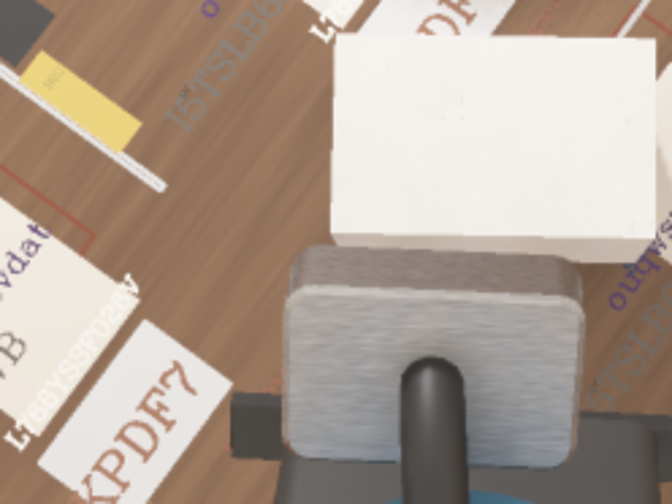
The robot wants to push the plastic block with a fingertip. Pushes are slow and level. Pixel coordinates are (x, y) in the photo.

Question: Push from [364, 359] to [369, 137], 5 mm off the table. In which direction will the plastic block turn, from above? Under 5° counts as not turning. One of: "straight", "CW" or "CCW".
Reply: CW
